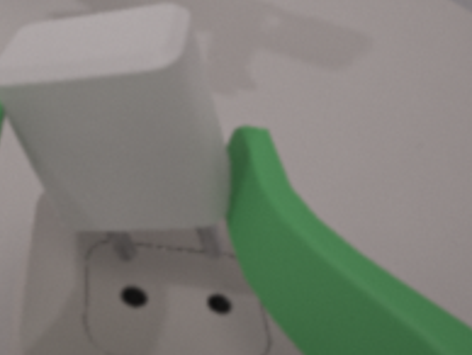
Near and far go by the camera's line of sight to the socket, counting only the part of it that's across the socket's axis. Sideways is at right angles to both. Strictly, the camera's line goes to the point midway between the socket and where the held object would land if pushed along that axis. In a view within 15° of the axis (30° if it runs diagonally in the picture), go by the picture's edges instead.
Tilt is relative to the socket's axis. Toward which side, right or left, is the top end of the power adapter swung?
left
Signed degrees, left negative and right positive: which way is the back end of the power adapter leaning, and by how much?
-27.8°
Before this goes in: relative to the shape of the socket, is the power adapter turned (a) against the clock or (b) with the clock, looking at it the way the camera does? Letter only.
b
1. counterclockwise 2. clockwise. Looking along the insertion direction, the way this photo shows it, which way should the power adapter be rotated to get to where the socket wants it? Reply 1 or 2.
1
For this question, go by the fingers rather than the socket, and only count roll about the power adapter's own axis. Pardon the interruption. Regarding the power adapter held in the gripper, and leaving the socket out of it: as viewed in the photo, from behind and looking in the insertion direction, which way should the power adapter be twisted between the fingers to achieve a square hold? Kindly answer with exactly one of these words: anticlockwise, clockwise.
anticlockwise
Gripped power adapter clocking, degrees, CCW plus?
-13.9°
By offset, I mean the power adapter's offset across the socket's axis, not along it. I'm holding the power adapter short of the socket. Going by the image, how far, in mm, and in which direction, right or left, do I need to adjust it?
6.1 mm, right
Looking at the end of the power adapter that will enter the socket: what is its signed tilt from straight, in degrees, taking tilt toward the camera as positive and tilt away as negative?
-15.4°
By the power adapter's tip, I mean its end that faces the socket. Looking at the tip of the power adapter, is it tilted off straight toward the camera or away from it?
Away
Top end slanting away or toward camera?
toward
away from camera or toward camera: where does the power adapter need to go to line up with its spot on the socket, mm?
toward camera, 4.8 mm
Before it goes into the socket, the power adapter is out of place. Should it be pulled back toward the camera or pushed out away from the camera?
Pulled back
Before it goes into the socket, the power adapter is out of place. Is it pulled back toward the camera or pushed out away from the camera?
Pushed out
